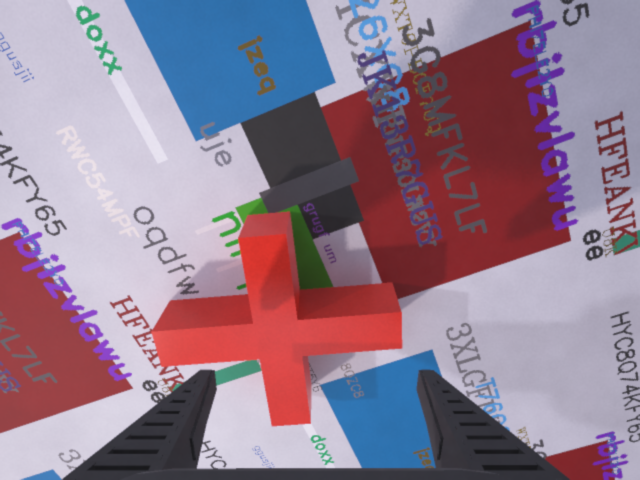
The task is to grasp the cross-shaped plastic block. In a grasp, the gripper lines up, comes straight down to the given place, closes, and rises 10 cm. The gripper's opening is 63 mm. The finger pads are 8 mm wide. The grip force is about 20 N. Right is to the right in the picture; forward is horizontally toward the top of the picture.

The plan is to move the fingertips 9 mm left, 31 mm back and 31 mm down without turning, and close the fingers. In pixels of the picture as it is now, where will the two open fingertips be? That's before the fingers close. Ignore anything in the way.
[216, 387] and [371, 387]

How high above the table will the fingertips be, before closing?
10 mm

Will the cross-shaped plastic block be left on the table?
No.

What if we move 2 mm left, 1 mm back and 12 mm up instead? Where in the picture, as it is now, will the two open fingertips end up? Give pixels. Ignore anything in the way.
[199, 410] and [418, 410]

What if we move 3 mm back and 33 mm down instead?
[235, 325] and [398, 325]
